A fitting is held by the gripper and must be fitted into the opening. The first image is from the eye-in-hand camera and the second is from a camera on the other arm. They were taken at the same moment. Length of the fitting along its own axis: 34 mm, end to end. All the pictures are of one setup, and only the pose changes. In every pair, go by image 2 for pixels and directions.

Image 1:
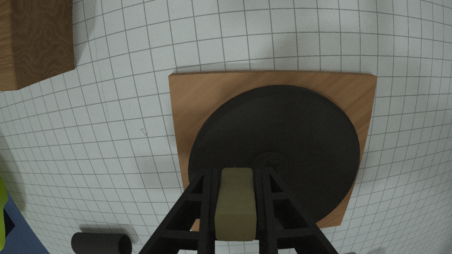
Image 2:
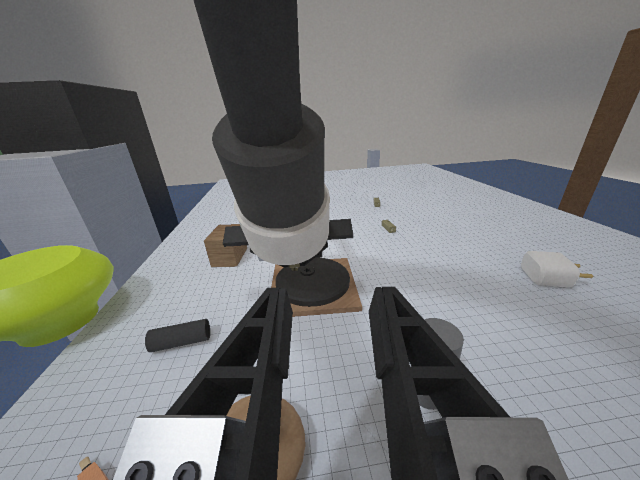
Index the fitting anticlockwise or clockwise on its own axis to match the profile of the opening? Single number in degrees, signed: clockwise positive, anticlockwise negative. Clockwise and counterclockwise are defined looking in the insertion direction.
0

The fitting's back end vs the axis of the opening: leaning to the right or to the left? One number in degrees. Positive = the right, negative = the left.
-1

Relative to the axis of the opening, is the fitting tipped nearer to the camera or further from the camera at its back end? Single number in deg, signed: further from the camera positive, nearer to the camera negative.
+8
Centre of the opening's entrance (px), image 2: (307, 270)
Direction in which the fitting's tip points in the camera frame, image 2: [0.09, 0.94, 0.32]

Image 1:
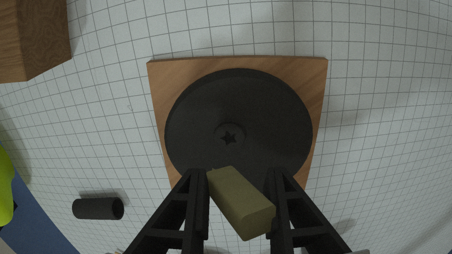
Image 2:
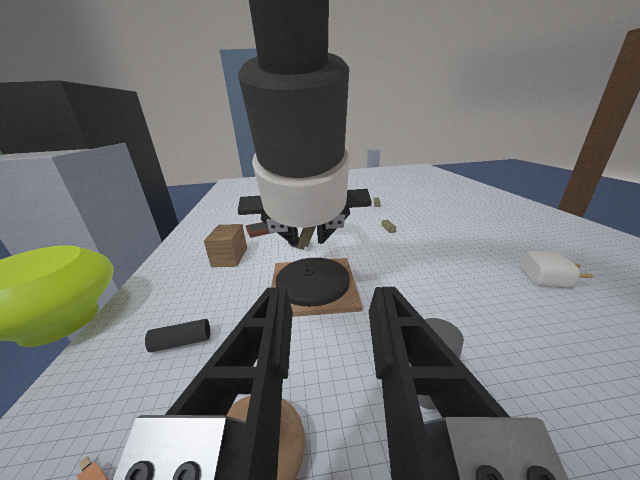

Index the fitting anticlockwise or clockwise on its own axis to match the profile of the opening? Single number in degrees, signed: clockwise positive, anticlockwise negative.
0

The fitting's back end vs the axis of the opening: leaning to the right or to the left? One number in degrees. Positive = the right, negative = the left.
+26

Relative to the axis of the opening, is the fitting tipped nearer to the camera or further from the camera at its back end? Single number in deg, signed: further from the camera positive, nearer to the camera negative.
+12
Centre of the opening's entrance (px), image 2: (307, 270)
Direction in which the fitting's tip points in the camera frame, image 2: [-0.37, 0.91, 0.20]

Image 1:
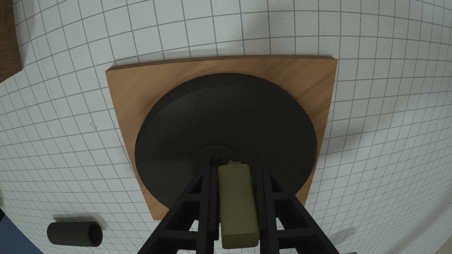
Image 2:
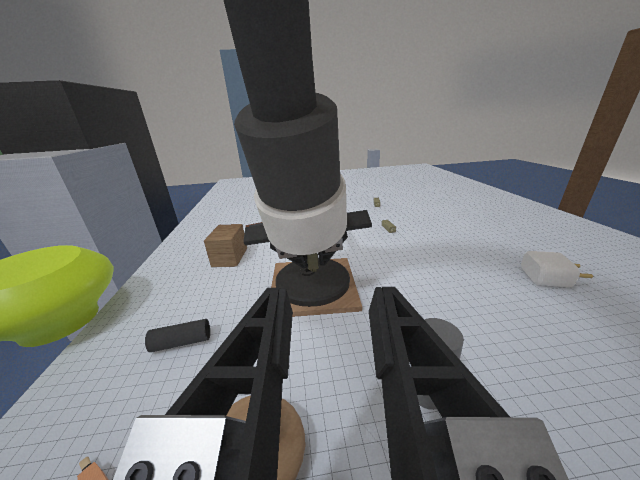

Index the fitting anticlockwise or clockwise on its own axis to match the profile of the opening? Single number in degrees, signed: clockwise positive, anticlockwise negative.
0

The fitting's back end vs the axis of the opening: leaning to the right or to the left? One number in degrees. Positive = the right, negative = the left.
-1

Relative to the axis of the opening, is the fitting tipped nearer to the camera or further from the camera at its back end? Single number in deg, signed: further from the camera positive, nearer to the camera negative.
-3
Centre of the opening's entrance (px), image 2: (307, 270)
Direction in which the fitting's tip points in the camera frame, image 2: [0.06, 0.87, 0.49]
